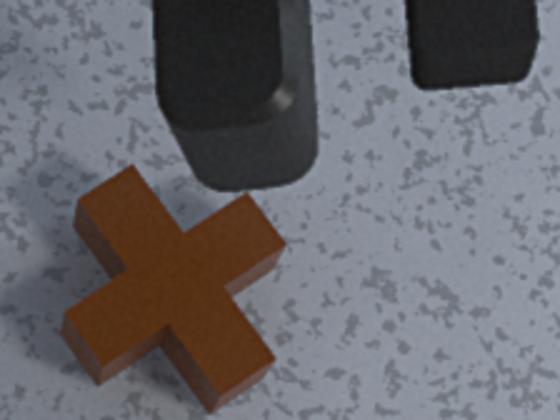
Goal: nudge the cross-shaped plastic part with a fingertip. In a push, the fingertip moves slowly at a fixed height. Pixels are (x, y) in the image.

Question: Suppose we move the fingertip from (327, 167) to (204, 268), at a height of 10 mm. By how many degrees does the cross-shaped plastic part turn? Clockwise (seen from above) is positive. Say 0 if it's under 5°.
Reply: 0
